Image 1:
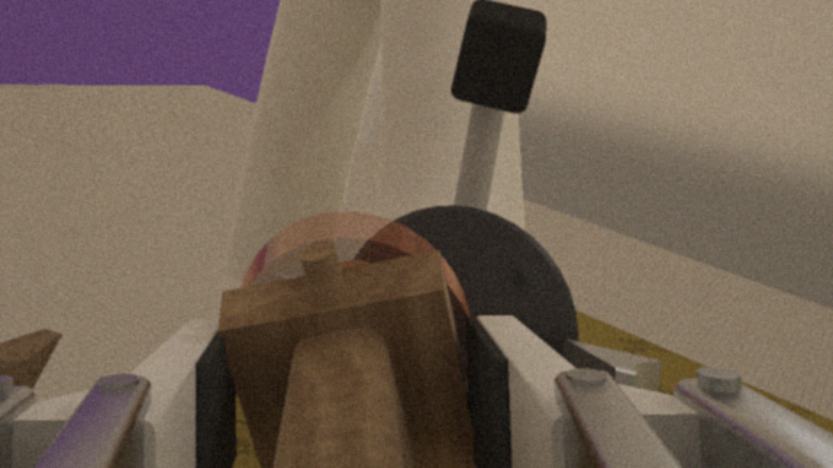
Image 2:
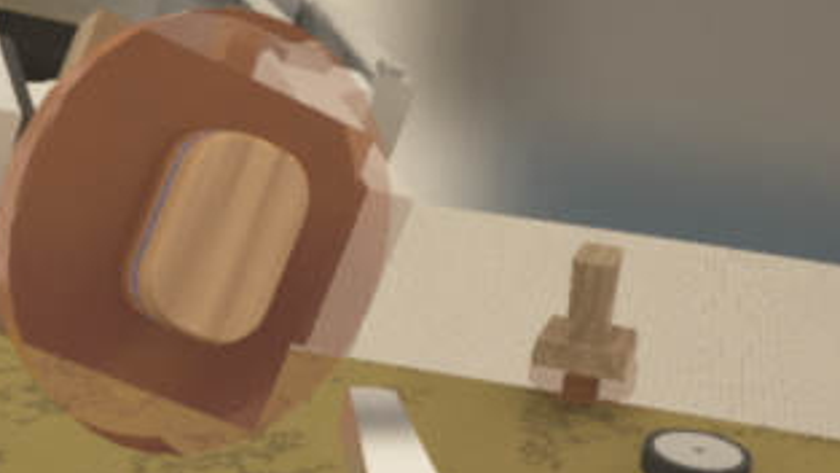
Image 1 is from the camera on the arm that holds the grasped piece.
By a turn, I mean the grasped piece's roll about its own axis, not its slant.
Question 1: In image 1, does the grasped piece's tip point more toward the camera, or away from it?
away
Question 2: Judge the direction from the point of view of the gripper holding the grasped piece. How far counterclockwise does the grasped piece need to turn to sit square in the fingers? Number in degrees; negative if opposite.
-11
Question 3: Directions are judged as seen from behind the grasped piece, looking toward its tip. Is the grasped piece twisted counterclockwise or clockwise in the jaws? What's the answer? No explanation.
counterclockwise
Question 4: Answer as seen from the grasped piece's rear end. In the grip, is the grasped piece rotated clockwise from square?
no
